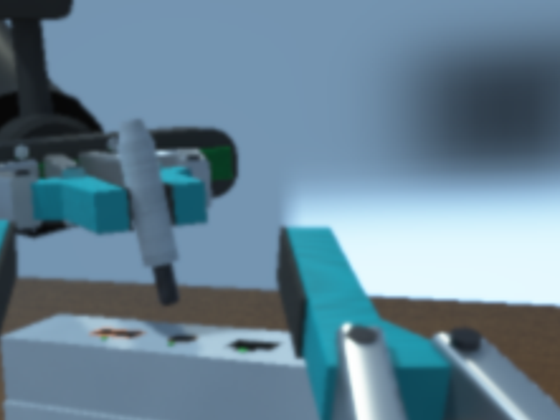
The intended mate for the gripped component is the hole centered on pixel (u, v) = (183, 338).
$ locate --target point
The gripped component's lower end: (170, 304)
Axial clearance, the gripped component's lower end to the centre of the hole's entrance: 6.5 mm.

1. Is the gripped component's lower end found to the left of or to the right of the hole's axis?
Left
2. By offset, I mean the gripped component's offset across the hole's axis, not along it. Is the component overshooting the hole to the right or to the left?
left
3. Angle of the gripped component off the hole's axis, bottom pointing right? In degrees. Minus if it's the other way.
+8
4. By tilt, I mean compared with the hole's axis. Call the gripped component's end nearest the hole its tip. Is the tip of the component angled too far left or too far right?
Too far right
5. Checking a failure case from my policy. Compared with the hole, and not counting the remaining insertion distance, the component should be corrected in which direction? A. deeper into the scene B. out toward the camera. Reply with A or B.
B
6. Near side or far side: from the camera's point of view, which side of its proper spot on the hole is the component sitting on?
Far side
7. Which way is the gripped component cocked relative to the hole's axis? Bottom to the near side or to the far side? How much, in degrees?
3° to the near side
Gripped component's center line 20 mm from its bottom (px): (154, 229)
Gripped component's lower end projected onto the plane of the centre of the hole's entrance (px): (172, 328)
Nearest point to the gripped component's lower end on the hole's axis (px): (181, 313)
